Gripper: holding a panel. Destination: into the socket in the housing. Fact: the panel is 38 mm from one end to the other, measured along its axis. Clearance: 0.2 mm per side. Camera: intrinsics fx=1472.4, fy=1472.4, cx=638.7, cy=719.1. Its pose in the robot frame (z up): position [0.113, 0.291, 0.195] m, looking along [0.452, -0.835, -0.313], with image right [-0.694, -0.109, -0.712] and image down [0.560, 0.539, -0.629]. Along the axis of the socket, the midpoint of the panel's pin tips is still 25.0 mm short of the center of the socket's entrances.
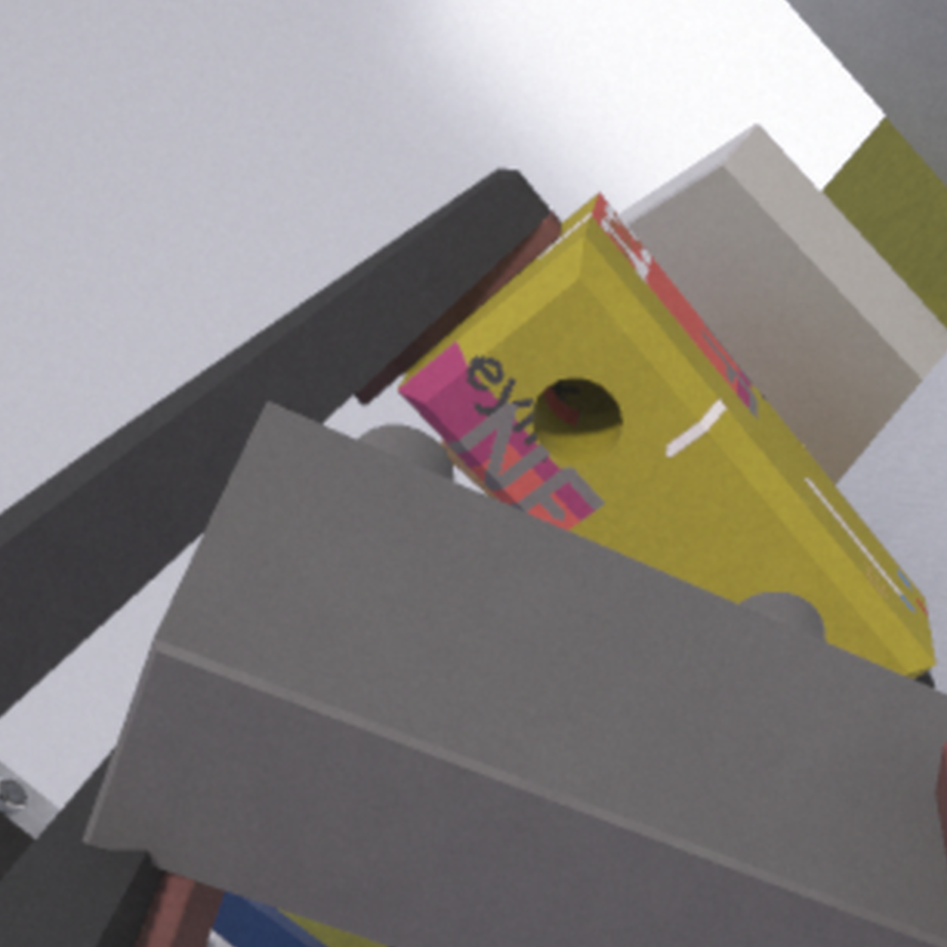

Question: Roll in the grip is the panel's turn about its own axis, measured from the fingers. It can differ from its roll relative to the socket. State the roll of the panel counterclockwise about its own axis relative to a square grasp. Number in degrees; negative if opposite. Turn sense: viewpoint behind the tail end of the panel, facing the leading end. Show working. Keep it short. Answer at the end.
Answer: Across its leading end, its midline runs from (352, 447) to (815, 646)
Square in the fingers, that would run from (340, 547) to (850, 555)
So it's rolled about 27° clockwise
So: -27
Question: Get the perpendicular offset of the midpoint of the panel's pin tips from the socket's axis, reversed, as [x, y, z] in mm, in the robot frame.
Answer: [4.6, -0.7, -13.2]
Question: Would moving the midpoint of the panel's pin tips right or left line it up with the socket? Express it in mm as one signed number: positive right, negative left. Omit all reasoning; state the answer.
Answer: +7.8
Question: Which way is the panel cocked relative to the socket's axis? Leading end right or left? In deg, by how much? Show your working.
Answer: Leading end at (594, 551)
30 mm back along its center line: (568, 812)
If it were straight, that would be at (548, 781)
The difference has a component of 23.2 px right
At about 15.91 px/mm, that's 23.2 / 15.91 = 1.5 mm
Its tail end leans asin(1.5 / 30) = 3° that way, so its leading end points left
So: 3° left
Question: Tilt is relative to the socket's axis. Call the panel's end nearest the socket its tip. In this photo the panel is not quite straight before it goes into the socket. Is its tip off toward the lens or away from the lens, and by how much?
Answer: Toward the lens, 4°
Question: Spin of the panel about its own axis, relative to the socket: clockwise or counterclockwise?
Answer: counterclockwise
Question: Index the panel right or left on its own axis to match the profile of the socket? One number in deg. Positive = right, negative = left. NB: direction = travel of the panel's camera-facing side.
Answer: +24
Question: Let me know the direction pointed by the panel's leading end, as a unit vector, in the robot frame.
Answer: [-0.03, -0.99, 0.14]
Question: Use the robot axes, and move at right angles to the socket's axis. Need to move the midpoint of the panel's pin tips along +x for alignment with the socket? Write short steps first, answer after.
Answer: Move right ≈ 7.8 mm, along [-0.60, -0.04, -0.80]
Move to the far side ≈ 11.6 mm, along [0.80, -0.03, -0.60]
x: 7.8 × -0.6 + 11.6 × 0.8 = 4.6 mm
So: yes
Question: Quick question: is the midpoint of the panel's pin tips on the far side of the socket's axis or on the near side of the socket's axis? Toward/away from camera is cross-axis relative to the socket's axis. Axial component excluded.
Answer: near side
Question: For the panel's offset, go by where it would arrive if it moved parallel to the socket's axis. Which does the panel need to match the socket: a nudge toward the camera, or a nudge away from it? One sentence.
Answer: It needs a nudge away from the camera.
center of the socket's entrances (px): (685, 544)
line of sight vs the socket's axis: 28°
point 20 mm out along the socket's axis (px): (674, 654)
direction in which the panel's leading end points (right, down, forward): [0.03, -0.64, 0.77]
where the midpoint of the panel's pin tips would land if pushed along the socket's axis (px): (620, 422)
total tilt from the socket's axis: 5°
